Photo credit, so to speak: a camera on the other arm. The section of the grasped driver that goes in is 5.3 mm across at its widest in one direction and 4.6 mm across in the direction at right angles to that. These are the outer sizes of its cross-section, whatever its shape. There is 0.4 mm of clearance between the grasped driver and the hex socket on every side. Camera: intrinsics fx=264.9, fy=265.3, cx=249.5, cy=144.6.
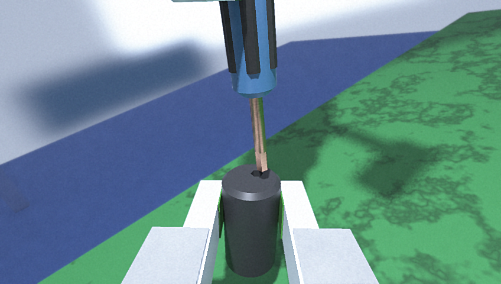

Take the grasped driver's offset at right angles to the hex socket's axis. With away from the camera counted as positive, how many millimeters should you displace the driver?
5.6 mm

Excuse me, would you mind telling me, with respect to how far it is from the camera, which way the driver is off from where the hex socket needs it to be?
Too near the camera

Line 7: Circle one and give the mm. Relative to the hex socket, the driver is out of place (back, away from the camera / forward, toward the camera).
Forward, toward the camera, 5.6 mm

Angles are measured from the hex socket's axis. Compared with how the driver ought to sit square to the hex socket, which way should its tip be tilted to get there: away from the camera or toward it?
Toward it

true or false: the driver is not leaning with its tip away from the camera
false

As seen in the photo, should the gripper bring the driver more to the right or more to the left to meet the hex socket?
It should bring it more to the left.

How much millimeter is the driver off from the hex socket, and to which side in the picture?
2.5 mm to the right

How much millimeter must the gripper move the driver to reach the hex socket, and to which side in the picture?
2.5 mm to the left

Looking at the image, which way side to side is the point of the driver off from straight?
Right

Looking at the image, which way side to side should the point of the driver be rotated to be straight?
Left
